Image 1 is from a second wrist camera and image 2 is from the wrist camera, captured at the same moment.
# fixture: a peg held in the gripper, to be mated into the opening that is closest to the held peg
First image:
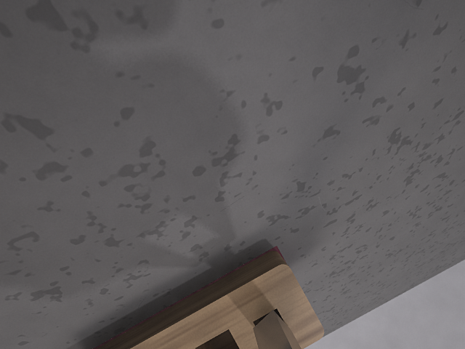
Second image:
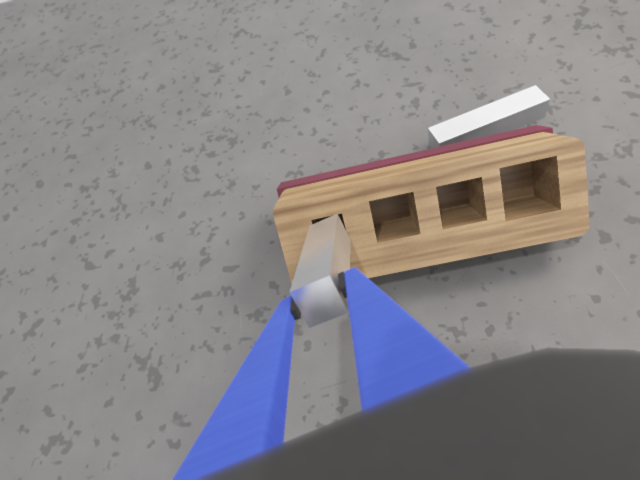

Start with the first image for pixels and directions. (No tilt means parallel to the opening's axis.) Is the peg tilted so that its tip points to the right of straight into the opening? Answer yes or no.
no
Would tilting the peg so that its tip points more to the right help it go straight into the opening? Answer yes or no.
yes
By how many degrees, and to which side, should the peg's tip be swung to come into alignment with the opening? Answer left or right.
2 degrees, right
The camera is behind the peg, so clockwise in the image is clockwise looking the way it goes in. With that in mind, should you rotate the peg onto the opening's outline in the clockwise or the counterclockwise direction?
Rotate it in the clockwise direction.
